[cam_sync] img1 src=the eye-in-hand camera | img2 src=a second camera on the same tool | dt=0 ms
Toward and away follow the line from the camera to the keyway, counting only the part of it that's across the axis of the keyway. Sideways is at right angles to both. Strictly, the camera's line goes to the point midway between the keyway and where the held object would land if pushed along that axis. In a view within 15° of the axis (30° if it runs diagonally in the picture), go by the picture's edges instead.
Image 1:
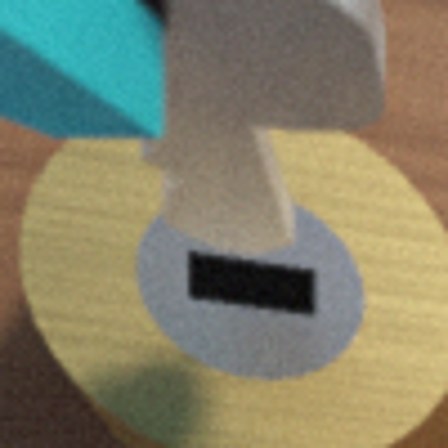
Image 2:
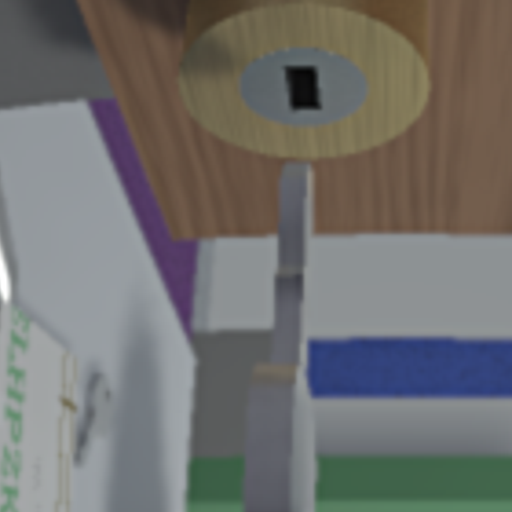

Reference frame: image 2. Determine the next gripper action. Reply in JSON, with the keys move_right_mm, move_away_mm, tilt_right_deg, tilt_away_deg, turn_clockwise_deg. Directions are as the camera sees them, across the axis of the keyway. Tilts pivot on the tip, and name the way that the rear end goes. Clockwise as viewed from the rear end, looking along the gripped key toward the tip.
{"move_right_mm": 0.0, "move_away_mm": -0.3, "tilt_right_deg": 0, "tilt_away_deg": 0, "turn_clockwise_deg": 0}
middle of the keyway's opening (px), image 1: [252, 284]
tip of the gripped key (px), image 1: [236, 232]
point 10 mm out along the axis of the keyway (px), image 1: [229, 227]
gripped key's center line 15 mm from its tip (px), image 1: [195, 132]
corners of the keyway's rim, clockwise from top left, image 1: [187, 250], [317, 270], [317, 317], [187, 298]
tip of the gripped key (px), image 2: [298, 168]
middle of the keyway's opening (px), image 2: [303, 88]
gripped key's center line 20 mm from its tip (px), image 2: [288, 367]
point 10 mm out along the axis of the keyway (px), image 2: [298, 172]
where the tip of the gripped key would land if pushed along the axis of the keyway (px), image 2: [303, 90]
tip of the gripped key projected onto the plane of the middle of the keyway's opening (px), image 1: [258, 285]
